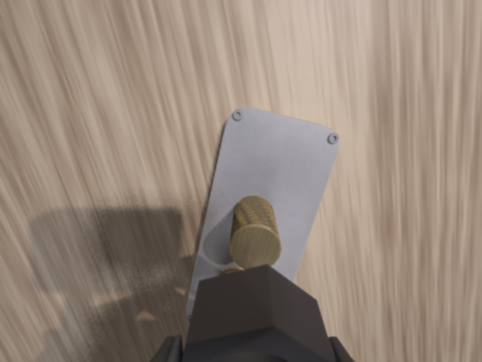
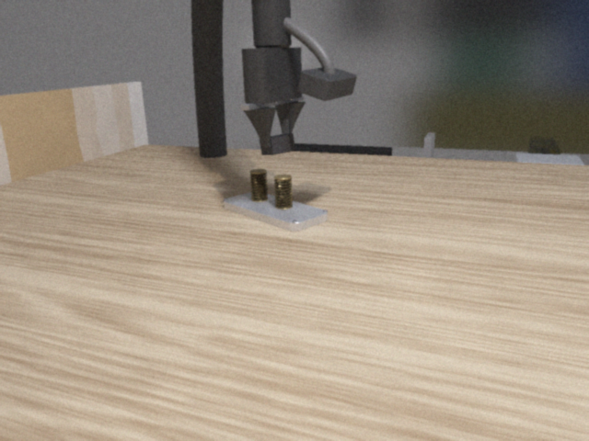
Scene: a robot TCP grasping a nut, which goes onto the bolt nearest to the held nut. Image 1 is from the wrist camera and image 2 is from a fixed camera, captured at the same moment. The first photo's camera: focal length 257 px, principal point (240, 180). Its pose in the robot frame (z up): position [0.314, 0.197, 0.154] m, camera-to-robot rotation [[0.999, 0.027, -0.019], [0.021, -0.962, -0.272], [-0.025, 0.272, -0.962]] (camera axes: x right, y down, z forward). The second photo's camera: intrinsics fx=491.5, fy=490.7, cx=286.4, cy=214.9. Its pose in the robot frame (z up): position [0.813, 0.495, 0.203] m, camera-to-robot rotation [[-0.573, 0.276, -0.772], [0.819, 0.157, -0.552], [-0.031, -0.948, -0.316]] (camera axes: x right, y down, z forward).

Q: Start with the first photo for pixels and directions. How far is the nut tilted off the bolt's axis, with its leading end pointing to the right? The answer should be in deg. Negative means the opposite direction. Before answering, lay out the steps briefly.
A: Leading end at (251, 313)
10 mm back along its center line: (251, 342)
If it were straight, that would be at (251, 339)
The difference has a component of 0.0 px to the right
At about 3.33 px/mm, that's 0.0 / 3.33 = 0.0 mm
Its rear end leans asin(0.0 / 10) = 0° that way
=> 0
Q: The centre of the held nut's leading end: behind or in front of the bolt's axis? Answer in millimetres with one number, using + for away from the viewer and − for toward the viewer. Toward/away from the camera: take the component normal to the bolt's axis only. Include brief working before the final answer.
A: The first photo: leading end at (251, 313), bolt at (255, 249)
The second photo: leading end at (278, 152), bolt at (282, 176)
Let g be the gap along the axis, d the offset away from the first photo's camera, and s the offset to the right in the first photo
s ≈ -2.4 mm
In the first photo it looks 20.7 mm out along the axis: 0.51 g + 0.86 d + 0.02 s = 20.7
In the second photo it looks 30.5 mm out along the axis: 0.97 g + 0.13 d - 0.2 s = 30.5
Solving: g = 30.1 mm, d = 6.3 mm
=> +6.3
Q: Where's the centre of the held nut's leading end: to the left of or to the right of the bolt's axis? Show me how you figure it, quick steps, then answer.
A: Leading end at (251, 313), bolt at (255, 249)
Gap along the axis ≈ 30.1 mm
Pushed straight on, it lands at (250, 262)
Its miss has a component of 5.4 px to the left
Scale that way ≈ 2.25 px/mm
Offset = 5.4 / 2.25 = 2.4 mm
=> left
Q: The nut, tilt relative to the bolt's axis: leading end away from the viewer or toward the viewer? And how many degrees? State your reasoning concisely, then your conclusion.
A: Leading end at (251, 313)
10 mm back along its center line: (251, 342)
If it were straight, that would be at (251, 339)
The difference has a component of 3.9 px away from the viewer
At about 2.65 px/mm, that's 3.9 / 2.65 = 1.5 mm
Its rear end leans asin(1.5 / 10) = 9° that way, so its leading end points toward the viewer
=> 9° toward
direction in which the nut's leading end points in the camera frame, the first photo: [0.02, -0.41, 0.91]
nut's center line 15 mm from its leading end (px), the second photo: (276, 140)
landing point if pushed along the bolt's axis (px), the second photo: (279, 175)
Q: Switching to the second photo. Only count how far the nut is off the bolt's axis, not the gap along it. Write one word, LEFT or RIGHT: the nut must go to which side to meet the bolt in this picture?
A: RIGHT
